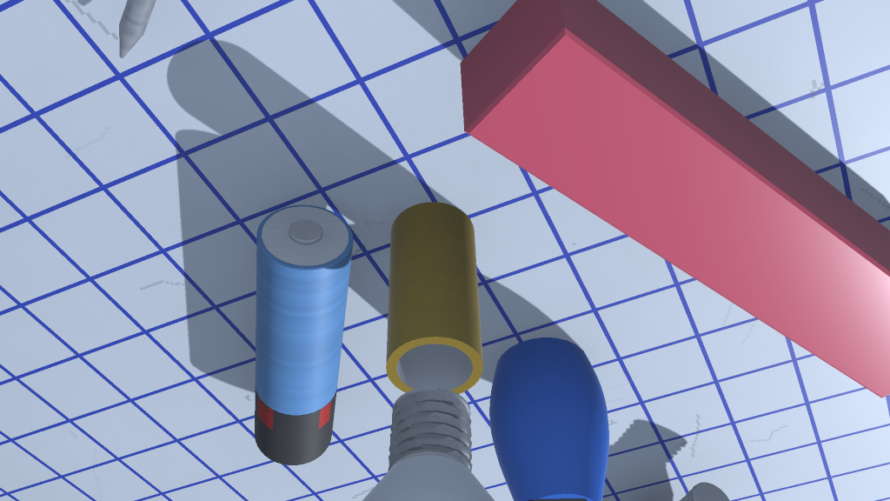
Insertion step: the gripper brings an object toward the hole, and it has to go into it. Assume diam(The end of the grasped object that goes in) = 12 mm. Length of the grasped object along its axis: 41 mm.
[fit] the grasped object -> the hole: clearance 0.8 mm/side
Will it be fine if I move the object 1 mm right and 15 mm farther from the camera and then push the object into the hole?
Yes. It's already straight, so go ahead.
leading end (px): [431, 409]
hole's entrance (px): [434, 368]
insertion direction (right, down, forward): [-0.02, -0.69, 0.73]
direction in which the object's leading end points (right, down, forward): [0.01, -0.69, 0.73]
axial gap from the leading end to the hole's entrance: 20 mm
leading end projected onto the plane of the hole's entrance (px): [430, 310]
